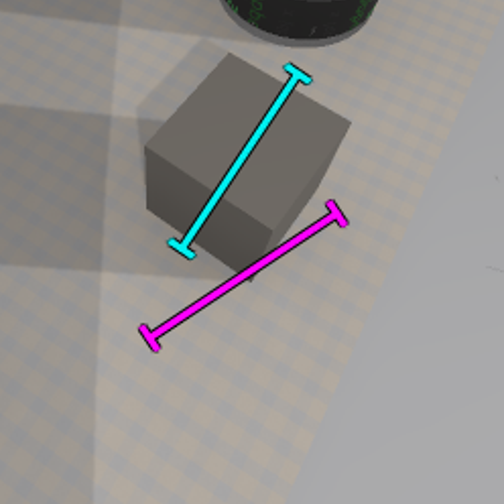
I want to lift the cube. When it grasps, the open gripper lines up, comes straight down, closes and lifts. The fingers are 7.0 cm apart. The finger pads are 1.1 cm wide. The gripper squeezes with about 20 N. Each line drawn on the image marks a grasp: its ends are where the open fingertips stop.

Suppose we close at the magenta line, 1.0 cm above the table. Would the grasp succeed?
No
